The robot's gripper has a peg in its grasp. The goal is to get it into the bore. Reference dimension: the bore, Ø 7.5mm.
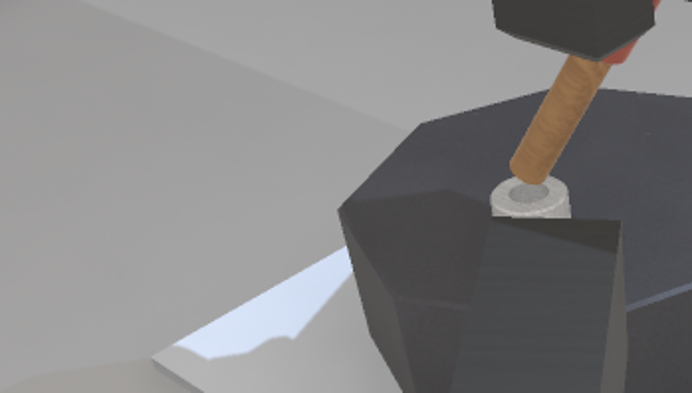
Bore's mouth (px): (528, 192)
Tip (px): (527, 170)
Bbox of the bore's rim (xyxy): [508, 182, 548, 203]
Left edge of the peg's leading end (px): (509, 166)
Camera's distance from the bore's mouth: 23.0 cm
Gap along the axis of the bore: 5 mm
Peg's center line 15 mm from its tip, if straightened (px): (517, 96)
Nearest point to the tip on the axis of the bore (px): (525, 168)
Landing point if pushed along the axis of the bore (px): (531, 194)
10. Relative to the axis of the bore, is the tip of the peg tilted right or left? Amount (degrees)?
28.4 degrees left
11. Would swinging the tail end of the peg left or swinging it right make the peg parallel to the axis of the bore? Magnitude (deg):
28.4 degrees left
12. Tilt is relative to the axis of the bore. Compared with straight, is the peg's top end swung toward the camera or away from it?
The top end is swung toward the camera.
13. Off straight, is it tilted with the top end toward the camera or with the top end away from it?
Top toward
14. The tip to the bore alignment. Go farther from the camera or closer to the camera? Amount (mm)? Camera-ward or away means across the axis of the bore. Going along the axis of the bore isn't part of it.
1 mm farther
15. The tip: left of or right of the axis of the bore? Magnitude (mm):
0 mm
